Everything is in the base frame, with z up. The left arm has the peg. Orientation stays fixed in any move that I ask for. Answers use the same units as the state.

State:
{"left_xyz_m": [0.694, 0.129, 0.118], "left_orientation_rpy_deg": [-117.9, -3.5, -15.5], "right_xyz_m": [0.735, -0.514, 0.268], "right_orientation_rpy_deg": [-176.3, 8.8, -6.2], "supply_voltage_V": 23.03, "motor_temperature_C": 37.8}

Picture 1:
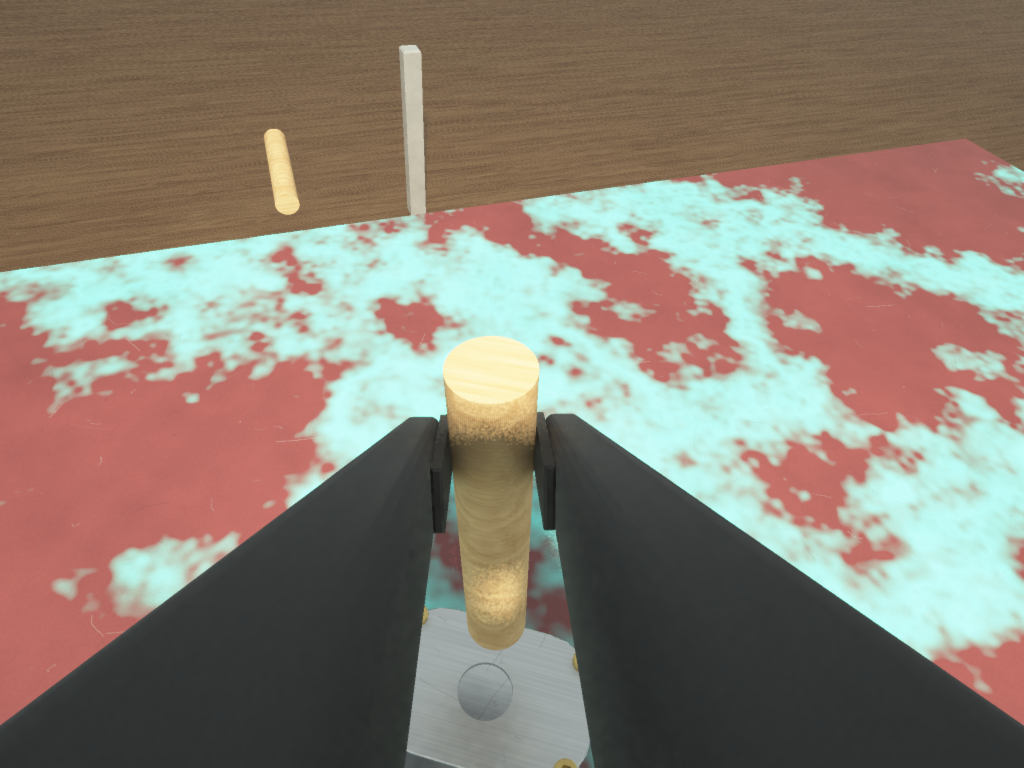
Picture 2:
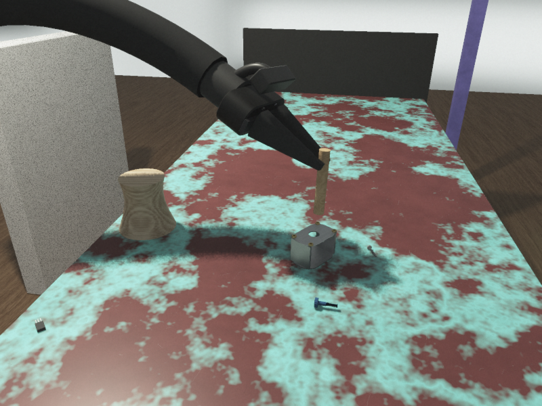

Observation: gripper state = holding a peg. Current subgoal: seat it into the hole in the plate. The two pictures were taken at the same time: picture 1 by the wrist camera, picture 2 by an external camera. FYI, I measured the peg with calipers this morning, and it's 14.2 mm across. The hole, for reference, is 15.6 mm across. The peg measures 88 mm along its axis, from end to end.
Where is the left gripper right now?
[0.694, 0.129, 0.118]
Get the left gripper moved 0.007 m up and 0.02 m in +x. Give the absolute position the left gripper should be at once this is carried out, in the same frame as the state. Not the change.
[0.714, 0.129, 0.125]
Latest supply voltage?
23.03 V
